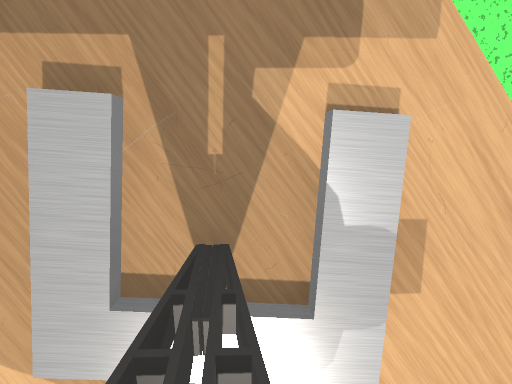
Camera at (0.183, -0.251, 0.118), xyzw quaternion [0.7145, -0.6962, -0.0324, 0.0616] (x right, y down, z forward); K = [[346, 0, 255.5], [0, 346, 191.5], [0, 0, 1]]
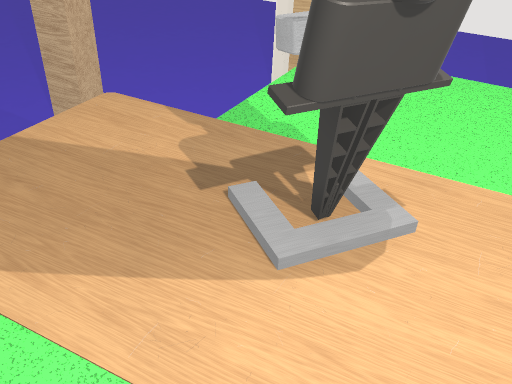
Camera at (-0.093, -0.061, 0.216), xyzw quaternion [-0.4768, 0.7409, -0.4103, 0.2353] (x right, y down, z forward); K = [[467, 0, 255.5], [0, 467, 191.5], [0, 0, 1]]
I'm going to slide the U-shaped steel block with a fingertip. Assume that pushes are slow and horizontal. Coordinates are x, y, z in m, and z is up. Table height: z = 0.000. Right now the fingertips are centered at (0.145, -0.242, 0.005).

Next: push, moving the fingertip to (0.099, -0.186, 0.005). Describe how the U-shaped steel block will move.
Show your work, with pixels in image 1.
The push goes from (213, 258) to (49, 381).
In image 1, it goes mostly left.
The center of mass is at (216, 271).
The push's line passes above the center of mass.
Pushing left, above the center of mass, turns it counterclockwise.
Answer: It slides, and turns counterclockwise by about 10° (seen from above).

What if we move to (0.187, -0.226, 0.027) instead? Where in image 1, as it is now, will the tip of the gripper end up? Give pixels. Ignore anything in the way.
(146, 129)

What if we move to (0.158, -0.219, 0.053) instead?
(70, 274)
